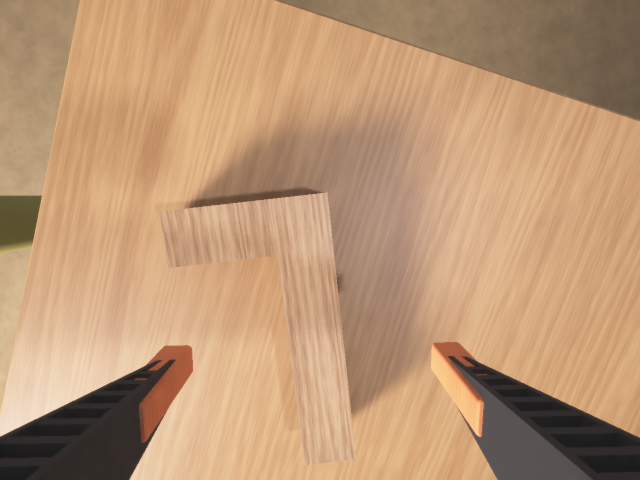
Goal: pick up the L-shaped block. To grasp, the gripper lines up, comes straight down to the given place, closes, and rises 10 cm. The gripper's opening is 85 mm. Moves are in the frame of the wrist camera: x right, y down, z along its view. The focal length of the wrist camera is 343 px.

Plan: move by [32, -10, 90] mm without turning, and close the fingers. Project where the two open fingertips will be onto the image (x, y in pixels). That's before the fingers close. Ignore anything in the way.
[298, 291] and [435, 290]

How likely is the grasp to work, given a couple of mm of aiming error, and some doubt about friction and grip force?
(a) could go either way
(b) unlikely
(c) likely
b

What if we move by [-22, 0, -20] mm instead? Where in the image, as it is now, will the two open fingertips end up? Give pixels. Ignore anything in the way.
[92, 382] and [379, 378]

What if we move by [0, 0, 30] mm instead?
[218, 335] and [409, 333]

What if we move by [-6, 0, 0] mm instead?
[176, 359] and [414, 356]

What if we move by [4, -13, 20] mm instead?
[221, 309] and [425, 308]

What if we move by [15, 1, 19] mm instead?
[247, 345] and [452, 342]

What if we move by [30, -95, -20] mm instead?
[268, 62] and [551, 63]

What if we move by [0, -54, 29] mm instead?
[217, 213] and [410, 212]
